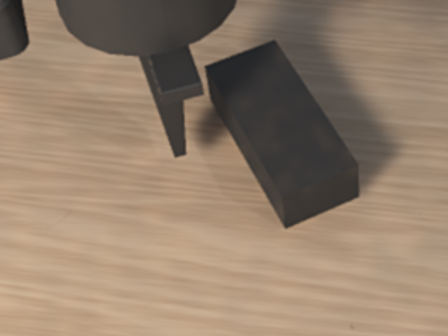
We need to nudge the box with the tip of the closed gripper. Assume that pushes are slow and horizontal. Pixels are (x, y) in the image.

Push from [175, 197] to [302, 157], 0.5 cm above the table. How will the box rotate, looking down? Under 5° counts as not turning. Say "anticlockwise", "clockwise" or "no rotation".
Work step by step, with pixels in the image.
In the image, it goes mostly right.
The center of mass is at [280, 130]. Projected to the push's height, it's at [280, 138].
The push's line passes below the center of mass.
Pushing right, below the center of mass, turns it counterclockwise.
Answer: anticlockwise
